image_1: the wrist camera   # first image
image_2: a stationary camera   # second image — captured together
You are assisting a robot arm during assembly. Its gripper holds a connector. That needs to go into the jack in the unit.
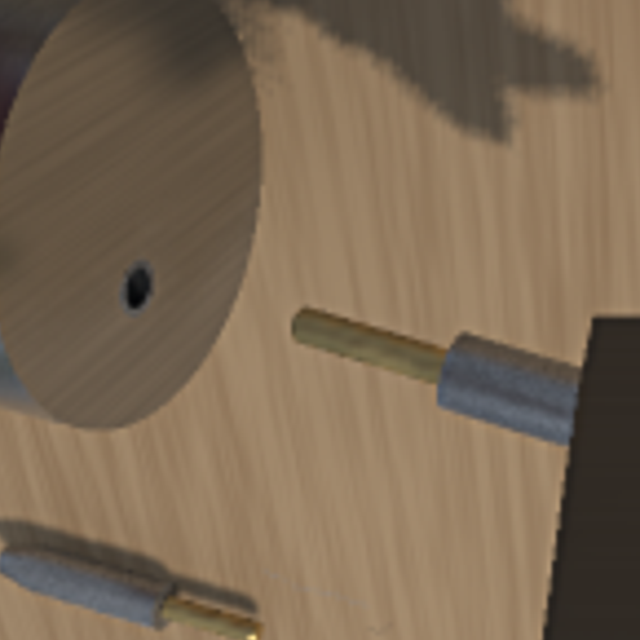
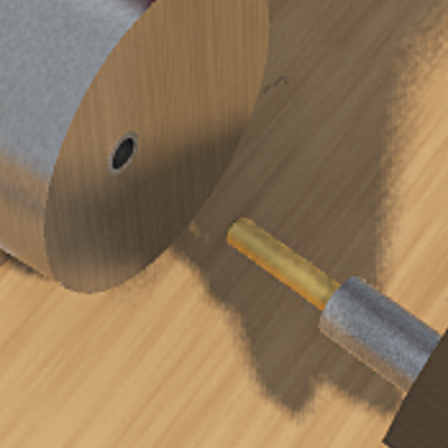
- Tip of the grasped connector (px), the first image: [296, 323]
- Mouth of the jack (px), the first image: [137, 288]
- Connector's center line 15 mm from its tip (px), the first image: [426, 362]
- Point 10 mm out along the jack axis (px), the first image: [217, 305]
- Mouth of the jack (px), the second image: [123, 153]
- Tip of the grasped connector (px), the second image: [234, 227]
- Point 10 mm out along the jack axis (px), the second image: [183, 187]
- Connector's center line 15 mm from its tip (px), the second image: [322, 291]
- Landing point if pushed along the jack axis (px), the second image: [119, 163]
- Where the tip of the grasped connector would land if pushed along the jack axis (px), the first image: [144, 290]

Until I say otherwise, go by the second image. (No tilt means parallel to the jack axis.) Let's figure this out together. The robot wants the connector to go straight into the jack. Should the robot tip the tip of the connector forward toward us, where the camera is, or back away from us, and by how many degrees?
Forward toward us, 3 degrees.

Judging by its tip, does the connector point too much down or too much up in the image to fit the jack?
up

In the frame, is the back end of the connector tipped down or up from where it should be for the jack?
down

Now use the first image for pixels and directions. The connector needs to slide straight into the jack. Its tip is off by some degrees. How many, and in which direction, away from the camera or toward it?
4 degrees, toward the camera.
